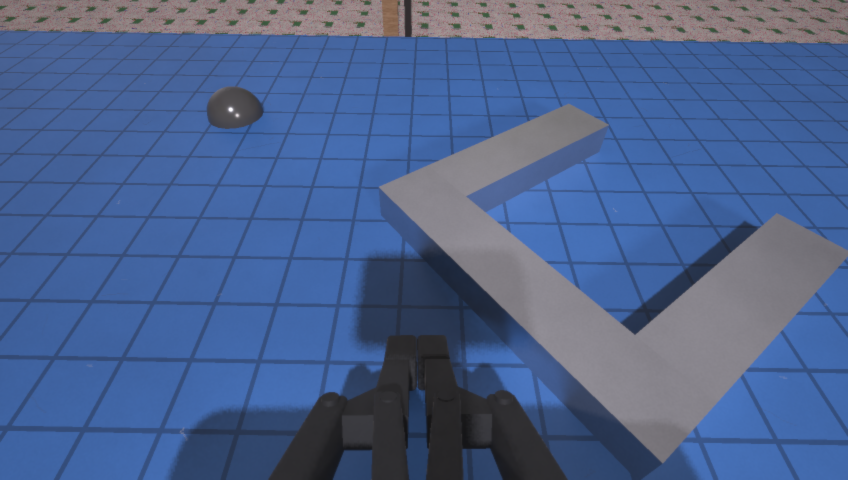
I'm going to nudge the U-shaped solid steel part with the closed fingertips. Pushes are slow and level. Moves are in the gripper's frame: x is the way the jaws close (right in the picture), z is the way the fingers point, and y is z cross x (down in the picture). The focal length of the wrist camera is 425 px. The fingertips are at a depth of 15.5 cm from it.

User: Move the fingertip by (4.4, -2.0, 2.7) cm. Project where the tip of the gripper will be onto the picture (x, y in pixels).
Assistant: (520, 278)

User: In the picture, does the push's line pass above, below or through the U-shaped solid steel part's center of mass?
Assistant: Through it

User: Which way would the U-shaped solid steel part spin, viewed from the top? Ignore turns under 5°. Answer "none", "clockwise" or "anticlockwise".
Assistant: none
